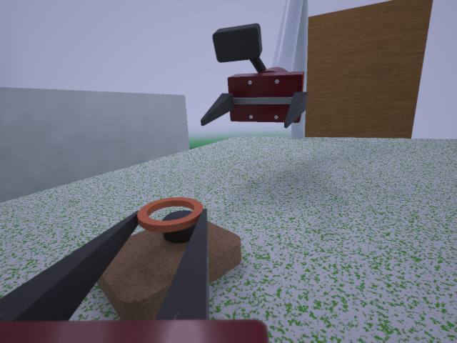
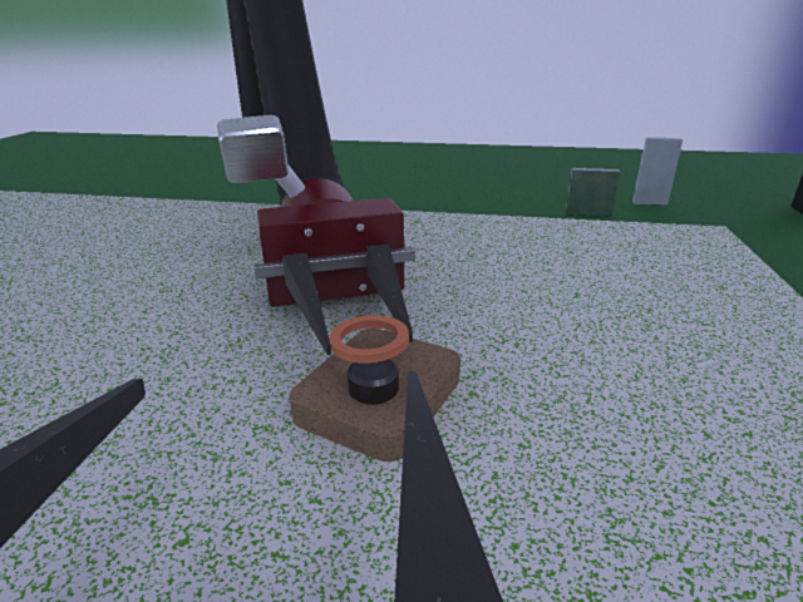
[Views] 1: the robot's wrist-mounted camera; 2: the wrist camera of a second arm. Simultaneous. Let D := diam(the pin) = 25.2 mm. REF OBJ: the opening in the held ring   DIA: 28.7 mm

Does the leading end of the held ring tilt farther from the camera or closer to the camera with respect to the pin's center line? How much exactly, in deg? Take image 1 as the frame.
farther, 2°

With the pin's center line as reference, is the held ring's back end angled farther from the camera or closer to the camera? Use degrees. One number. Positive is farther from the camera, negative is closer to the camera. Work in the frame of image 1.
-2

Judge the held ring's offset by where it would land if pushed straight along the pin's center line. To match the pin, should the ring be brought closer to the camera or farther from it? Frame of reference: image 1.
Farther

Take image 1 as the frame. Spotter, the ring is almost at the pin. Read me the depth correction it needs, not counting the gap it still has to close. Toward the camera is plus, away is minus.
-12.2 mm

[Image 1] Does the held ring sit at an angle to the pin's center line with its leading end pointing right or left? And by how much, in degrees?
left, 1°
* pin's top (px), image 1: (179, 216)
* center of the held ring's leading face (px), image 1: (171, 216)
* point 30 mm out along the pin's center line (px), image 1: (175, 174)
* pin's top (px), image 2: (372, 367)
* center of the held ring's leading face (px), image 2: (369, 341)
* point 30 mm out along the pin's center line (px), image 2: (370, 313)
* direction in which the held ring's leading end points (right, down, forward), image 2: [0.04, 0.89, 0.45]
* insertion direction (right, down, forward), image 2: [0.01, 0.88, 0.47]
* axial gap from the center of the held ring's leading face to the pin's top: 6.6 mm
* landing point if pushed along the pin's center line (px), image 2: (370, 352)
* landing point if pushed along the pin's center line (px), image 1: (172, 225)

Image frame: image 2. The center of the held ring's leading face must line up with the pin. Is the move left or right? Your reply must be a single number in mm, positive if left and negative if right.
-1.2
